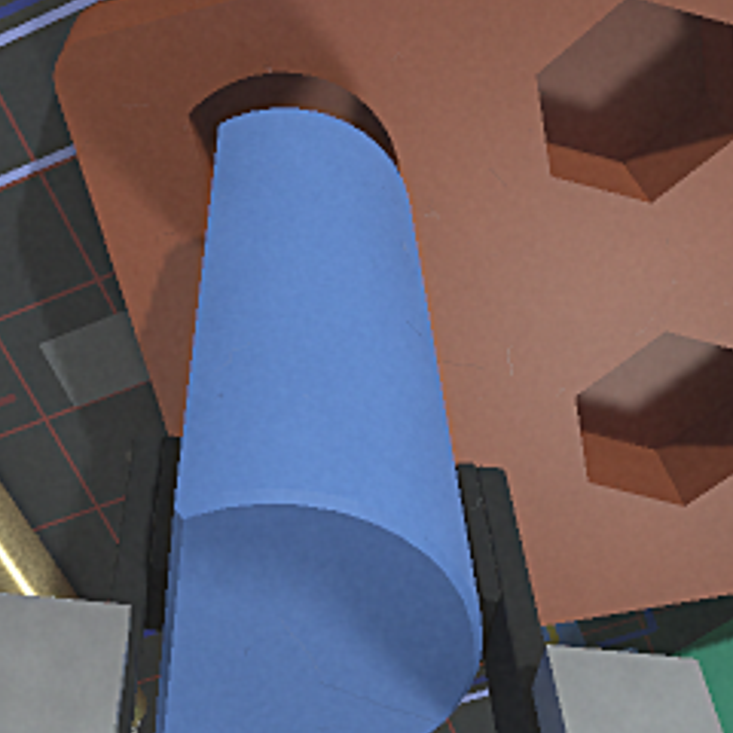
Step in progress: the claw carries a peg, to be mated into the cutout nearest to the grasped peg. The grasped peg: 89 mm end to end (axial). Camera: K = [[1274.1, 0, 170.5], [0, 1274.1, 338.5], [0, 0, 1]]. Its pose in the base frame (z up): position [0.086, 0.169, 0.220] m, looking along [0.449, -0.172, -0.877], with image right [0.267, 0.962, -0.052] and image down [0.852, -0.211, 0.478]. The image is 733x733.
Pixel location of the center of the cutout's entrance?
(279, 189)
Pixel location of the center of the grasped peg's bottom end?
(282, 224)
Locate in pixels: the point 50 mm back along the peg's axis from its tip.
(280, 414)
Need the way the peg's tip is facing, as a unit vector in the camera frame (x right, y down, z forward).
[0.08, -0.54, 0.84]
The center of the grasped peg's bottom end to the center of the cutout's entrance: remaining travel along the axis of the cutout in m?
0.0149 m
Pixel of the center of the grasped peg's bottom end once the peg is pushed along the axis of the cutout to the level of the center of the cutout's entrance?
(280, 188)
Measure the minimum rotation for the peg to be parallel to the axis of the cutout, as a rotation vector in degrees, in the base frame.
[-3, -4, 0]
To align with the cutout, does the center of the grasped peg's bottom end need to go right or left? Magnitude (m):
left, 0.0002 m
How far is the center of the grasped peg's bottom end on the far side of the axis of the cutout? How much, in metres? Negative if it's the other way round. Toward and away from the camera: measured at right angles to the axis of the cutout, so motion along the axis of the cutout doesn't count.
-0.0001
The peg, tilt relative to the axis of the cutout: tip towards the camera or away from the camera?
towards
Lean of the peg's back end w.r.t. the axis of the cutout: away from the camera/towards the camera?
away
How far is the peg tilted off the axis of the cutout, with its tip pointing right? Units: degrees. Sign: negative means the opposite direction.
2
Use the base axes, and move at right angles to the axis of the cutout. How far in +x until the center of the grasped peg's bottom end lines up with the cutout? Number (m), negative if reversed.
0.0001
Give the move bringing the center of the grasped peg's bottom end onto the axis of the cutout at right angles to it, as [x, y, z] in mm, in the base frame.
[0.1, -0.2, 0.0]
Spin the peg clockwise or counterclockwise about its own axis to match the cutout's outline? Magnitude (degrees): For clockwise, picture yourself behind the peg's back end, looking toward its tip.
counterclockwise, 19°
